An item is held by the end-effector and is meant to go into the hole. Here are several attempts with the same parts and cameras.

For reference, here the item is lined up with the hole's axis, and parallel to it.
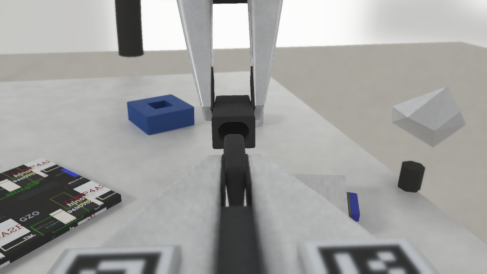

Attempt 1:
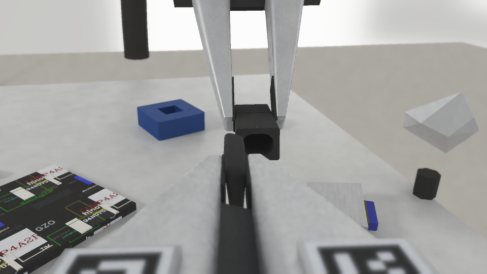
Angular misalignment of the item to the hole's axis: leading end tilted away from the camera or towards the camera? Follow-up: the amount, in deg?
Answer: 0.0 degrees

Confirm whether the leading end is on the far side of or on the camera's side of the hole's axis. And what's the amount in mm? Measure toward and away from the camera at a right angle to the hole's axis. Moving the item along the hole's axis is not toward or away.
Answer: 6.6 mm to the camera's side

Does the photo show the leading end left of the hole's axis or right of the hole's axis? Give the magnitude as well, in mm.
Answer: 10.9 mm left

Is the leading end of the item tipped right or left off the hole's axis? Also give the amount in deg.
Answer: 0.0 degrees

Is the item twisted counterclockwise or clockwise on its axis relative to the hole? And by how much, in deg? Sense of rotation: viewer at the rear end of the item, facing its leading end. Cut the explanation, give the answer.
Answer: 15.8 degrees clockwise

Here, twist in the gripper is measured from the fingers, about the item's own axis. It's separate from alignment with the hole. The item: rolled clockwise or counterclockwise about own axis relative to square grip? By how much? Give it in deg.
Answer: 15.8 degrees clockwise
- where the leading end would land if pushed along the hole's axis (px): x=233, y=134

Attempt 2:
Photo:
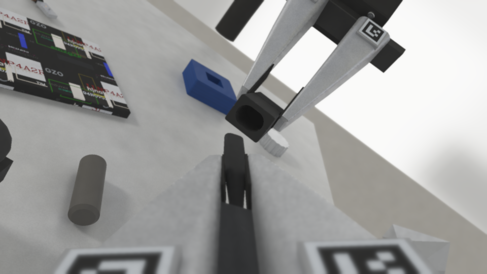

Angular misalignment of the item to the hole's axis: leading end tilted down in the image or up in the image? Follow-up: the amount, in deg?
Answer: 7.8 degrees up

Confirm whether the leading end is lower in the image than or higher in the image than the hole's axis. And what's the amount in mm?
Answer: 7.0 mm lower

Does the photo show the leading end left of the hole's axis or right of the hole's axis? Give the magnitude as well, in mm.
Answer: 4.3 mm left

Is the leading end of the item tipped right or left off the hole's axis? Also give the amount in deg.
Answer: 12.1 degrees left

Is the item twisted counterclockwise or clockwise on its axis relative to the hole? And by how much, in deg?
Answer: 18.3 degrees counterclockwise

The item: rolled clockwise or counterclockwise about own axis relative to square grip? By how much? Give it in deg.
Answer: 18.8 degrees clockwise
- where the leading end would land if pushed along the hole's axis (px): x=241, y=131
